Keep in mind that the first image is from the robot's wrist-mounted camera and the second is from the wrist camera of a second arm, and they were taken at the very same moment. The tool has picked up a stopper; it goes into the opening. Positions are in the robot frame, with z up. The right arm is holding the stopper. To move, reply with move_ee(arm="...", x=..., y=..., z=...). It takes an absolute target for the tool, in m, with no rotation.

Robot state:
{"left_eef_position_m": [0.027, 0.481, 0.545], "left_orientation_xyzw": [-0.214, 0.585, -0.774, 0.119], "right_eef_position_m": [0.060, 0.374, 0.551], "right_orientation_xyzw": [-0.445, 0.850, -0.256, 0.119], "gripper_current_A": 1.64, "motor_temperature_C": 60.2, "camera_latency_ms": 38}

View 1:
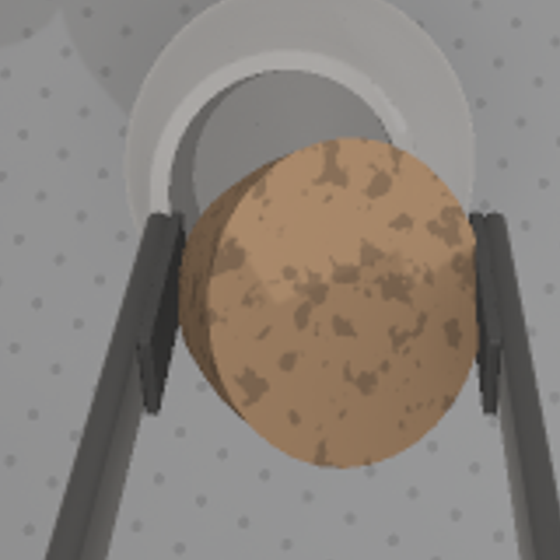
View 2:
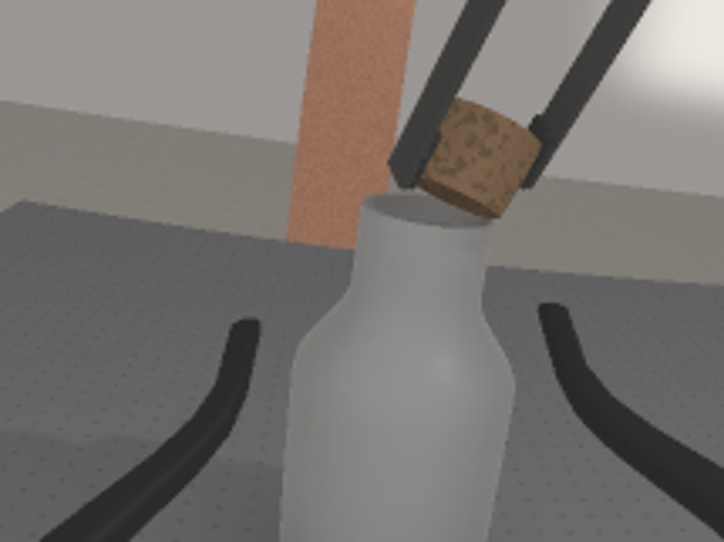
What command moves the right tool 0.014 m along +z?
move_ee(arm="right", x=0.060, y=0.374, z=0.565)
